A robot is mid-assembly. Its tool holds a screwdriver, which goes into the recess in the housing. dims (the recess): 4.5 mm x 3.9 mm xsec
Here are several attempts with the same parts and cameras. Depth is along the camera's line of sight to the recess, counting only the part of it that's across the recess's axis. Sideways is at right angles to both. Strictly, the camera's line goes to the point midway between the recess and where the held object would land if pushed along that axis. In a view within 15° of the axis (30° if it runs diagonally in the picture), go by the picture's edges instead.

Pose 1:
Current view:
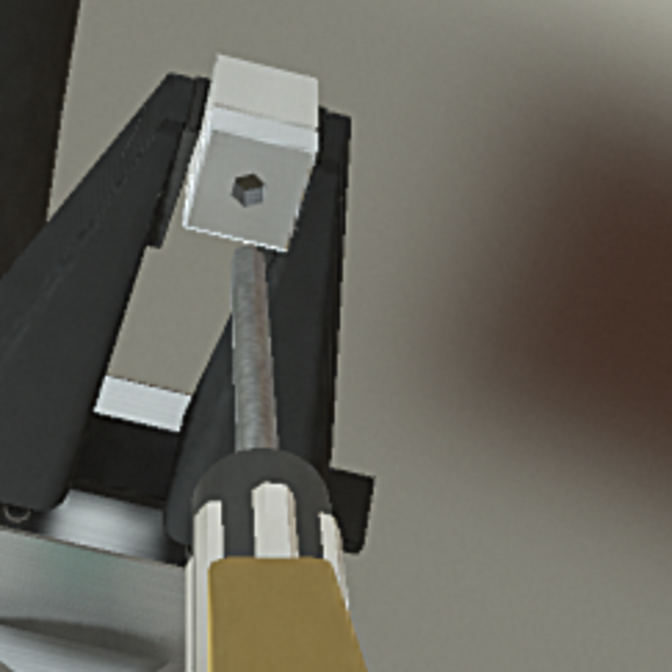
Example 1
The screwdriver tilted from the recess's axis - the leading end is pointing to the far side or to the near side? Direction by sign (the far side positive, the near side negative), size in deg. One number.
1
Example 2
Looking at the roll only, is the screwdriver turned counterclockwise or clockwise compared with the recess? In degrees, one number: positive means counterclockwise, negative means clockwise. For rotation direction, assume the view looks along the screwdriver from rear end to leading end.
-1
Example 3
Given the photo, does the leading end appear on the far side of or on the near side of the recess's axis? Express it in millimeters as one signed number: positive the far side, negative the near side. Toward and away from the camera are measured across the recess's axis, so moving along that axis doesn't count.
-1.2
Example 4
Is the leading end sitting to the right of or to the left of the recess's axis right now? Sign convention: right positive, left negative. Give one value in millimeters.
0.2
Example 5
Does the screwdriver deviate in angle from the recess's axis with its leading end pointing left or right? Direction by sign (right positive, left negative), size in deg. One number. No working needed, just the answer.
-3
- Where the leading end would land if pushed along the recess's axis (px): [251, 181]

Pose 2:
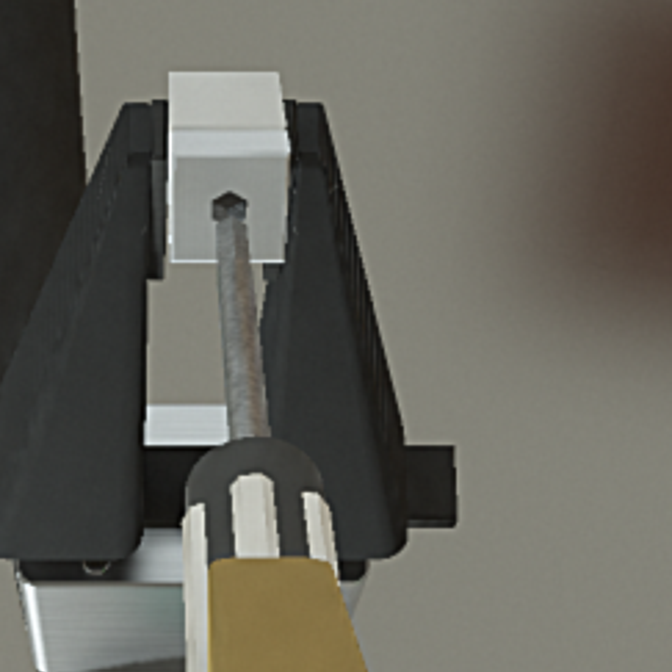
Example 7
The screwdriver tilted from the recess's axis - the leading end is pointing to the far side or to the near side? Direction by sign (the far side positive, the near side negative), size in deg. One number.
0
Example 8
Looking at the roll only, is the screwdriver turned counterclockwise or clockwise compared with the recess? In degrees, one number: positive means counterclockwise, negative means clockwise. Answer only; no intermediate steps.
0
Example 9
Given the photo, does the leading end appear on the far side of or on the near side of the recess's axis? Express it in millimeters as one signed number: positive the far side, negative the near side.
0.0
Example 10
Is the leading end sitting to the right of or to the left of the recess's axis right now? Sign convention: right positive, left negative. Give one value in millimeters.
0.0
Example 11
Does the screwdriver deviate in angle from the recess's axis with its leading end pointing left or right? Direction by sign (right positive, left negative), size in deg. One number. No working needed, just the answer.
0
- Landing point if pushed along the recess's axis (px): [229, 209]

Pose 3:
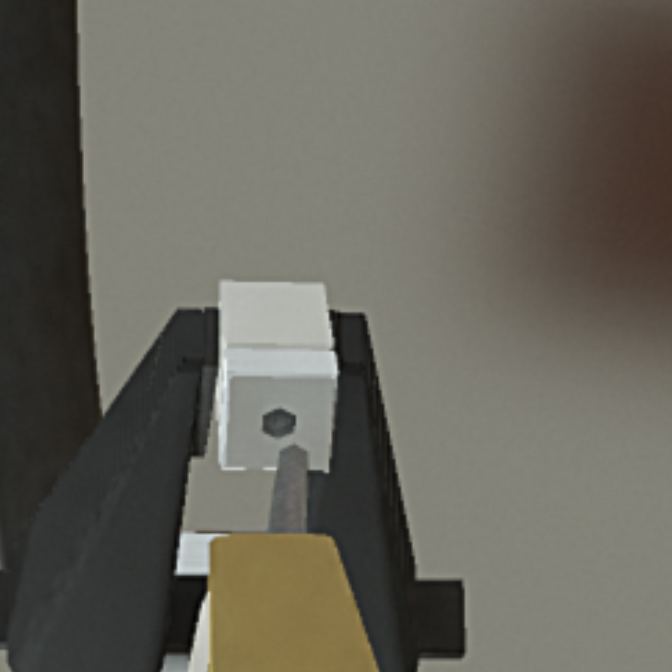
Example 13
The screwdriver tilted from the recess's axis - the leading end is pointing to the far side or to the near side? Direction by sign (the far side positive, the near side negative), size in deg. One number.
19
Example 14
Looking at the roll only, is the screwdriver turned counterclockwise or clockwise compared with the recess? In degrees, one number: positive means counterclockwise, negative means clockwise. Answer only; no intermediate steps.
2
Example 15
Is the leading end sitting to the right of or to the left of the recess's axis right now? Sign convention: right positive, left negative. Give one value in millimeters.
1.3
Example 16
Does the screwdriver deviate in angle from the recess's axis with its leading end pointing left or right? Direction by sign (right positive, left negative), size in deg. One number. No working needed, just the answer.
3
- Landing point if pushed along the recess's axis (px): [289, 422]

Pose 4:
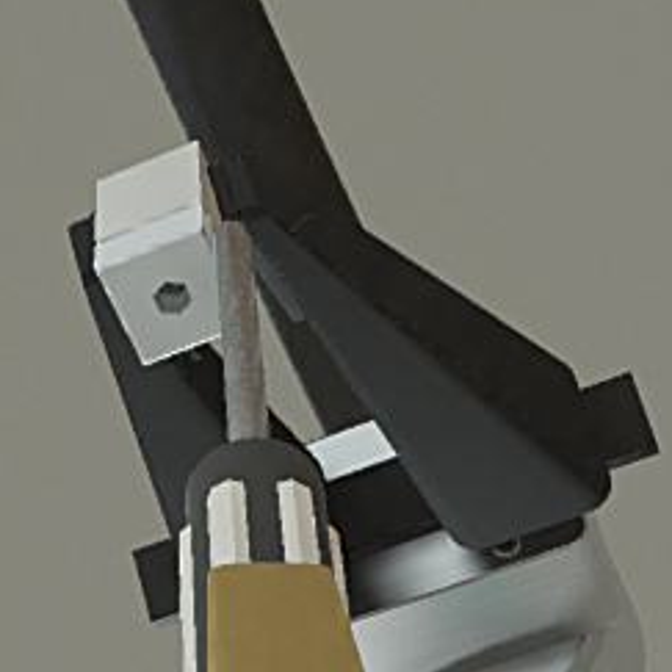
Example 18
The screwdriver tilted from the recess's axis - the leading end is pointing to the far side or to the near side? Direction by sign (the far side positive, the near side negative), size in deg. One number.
0
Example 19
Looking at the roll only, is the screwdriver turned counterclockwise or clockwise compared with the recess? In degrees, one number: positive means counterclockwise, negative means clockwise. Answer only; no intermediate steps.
-1
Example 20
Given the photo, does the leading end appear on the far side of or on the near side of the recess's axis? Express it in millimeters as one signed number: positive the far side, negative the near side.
-7.6
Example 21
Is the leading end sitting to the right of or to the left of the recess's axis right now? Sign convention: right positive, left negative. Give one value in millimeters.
7.0
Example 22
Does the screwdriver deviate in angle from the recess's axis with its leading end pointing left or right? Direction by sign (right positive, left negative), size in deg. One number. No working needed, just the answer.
0
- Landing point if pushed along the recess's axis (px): [232, 233]

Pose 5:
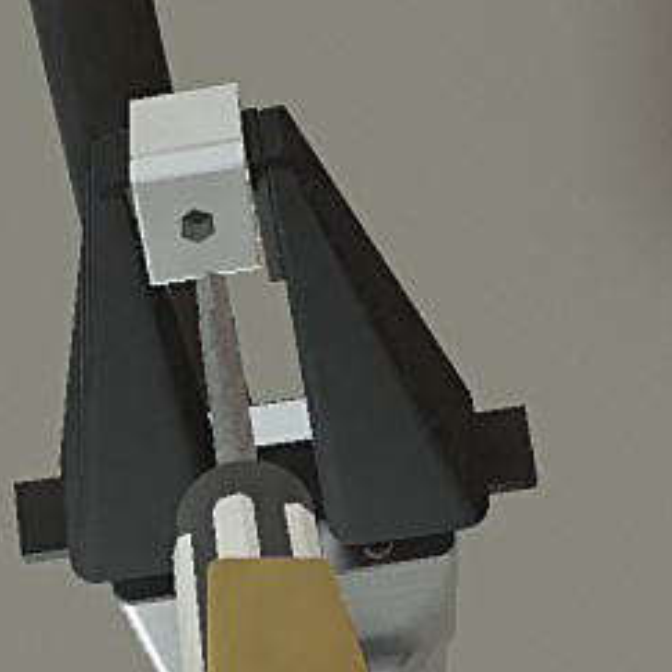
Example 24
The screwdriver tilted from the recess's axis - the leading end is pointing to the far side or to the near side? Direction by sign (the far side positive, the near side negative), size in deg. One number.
4
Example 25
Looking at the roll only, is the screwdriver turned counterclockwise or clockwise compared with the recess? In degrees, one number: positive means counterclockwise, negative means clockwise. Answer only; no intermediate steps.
0
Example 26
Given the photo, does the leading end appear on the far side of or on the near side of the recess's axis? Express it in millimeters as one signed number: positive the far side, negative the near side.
2.4
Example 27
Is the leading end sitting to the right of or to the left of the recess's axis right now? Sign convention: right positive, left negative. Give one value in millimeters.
1.2
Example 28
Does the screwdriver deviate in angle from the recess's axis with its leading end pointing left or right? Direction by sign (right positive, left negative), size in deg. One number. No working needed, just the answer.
-2
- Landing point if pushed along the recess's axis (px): [208, 244]

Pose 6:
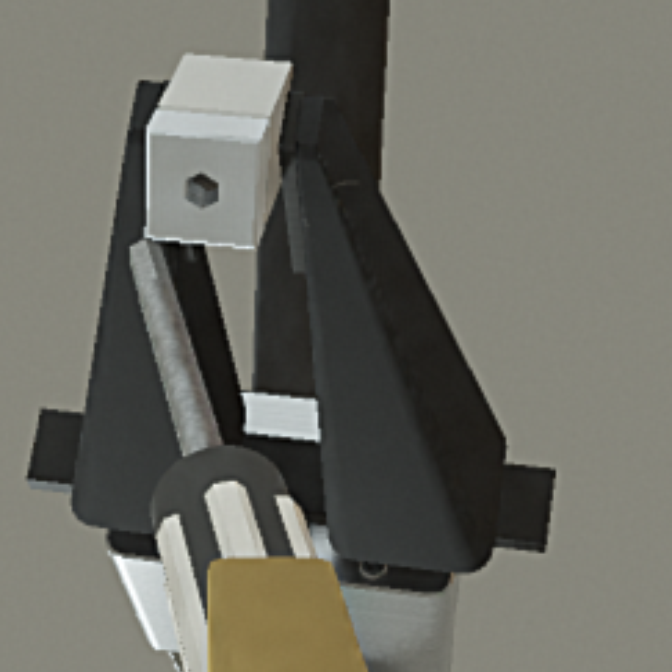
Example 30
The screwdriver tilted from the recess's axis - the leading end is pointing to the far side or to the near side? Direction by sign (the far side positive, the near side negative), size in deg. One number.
9
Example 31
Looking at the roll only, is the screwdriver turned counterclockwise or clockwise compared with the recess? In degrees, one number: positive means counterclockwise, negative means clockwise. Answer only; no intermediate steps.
0
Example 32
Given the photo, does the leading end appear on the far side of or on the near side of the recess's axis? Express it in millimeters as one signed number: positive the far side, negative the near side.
3.8
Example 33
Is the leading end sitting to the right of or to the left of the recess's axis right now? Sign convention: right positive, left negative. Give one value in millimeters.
-2.9
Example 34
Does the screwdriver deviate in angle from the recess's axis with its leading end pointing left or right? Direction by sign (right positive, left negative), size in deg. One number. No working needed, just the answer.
-18
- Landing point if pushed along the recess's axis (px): [166, 207]

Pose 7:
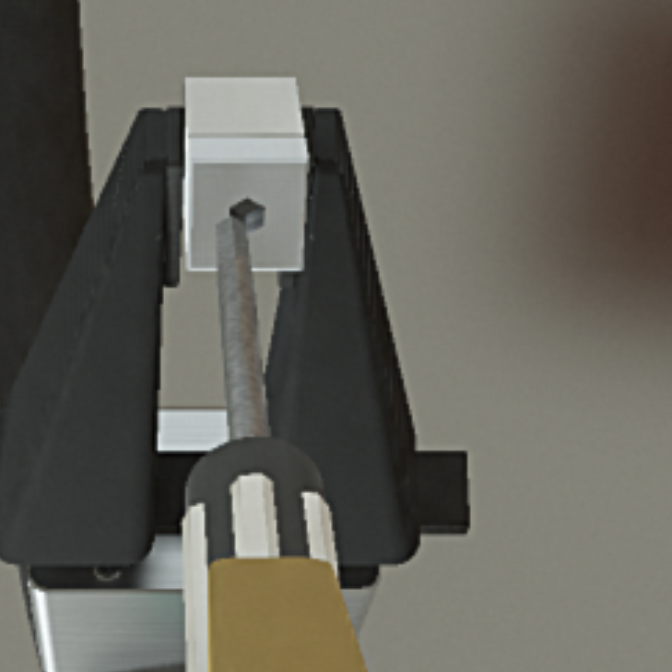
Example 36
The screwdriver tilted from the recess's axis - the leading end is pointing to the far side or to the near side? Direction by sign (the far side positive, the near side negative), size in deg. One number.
0
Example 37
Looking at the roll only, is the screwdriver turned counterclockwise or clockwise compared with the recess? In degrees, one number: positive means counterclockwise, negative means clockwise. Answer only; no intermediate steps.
0
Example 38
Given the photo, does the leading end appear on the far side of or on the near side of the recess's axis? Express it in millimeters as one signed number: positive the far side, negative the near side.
-0.2
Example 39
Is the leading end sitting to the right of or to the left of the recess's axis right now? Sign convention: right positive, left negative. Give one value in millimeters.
-1.9
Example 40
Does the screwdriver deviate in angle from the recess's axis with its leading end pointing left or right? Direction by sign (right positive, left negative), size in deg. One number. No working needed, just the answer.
0
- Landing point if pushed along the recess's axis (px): [229, 216]

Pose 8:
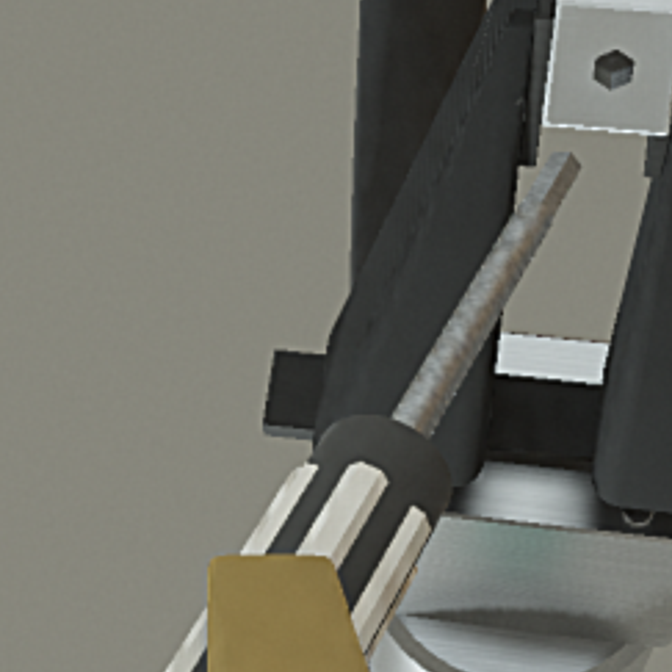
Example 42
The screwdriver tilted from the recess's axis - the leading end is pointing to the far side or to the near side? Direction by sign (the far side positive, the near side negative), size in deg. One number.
-8
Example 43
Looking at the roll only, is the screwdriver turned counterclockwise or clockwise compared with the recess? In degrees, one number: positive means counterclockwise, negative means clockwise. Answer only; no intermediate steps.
-18
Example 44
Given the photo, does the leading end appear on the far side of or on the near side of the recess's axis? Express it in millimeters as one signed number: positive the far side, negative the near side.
7.4
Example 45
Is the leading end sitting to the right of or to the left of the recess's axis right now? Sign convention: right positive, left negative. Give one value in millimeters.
-4.2
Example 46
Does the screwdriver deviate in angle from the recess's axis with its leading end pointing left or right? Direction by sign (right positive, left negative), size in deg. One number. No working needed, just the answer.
15
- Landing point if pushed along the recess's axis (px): [567, 136]
